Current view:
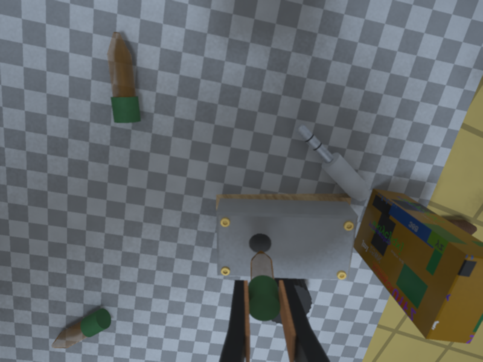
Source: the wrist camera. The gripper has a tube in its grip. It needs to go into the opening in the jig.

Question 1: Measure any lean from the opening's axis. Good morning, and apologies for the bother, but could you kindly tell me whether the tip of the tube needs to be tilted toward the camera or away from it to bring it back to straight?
Toward
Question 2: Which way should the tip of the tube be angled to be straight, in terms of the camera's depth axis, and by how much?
Toward the camera, 2°
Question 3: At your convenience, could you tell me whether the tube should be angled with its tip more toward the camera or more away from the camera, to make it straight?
Toward
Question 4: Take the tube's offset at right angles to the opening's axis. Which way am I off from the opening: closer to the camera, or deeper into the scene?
Deeper into the scene.
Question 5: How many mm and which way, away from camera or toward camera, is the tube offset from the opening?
4.1 mm away from the camera.
